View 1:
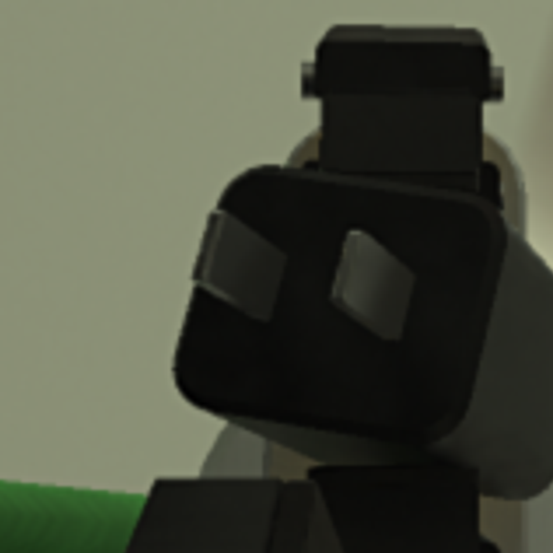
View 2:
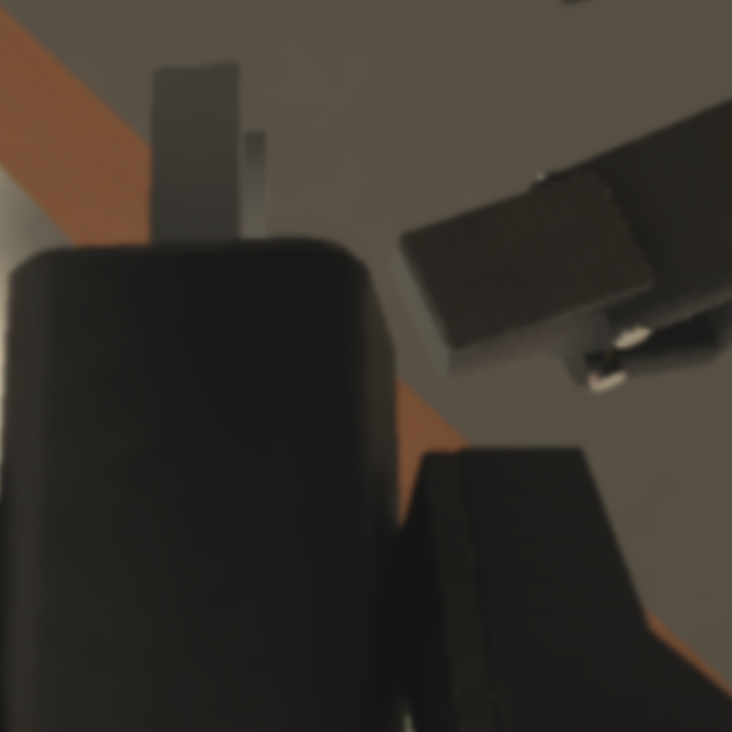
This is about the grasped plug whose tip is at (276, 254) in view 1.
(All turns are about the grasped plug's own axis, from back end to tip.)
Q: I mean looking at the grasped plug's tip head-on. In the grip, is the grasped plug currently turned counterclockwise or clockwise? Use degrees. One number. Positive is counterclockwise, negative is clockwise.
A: -13.8

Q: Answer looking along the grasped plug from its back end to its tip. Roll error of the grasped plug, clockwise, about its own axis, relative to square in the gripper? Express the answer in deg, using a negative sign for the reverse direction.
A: -13.8

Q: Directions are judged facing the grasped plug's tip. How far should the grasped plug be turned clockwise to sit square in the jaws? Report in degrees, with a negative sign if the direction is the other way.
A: -13.8
